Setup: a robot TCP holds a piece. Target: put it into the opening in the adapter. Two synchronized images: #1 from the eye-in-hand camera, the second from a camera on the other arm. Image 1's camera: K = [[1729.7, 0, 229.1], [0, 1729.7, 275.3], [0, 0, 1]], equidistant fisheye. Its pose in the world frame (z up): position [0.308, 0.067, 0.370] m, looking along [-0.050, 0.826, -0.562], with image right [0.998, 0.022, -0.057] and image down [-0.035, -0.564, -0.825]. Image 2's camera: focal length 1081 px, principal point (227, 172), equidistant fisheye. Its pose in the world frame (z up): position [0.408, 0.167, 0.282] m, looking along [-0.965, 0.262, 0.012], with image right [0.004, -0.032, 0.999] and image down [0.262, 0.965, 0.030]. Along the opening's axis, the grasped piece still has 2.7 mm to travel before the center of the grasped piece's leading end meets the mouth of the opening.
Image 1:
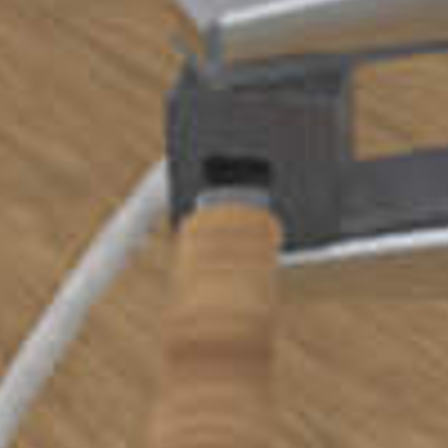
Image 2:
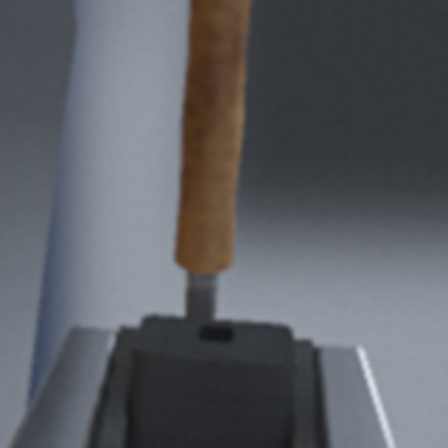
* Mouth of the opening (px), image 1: (237, 173)
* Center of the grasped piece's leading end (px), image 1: (233, 203)
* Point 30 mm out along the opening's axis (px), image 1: (171, 341)
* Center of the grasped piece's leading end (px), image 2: (200, 308)
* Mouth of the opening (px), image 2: (216, 333)
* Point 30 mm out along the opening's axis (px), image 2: (236, 56)
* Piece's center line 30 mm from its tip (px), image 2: (217, 31)
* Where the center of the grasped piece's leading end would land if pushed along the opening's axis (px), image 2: (198, 332)
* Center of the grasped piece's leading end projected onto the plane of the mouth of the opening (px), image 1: (238, 189)
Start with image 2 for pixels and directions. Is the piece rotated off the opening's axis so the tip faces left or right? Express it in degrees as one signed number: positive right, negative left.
0.5
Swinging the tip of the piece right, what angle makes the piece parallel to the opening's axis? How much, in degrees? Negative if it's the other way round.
-0.5
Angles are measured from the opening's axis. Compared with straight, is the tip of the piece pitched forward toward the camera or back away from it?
The tip is pitched back away from the camera.
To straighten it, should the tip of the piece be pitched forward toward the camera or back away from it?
The tip should be pitched forward toward the camera.
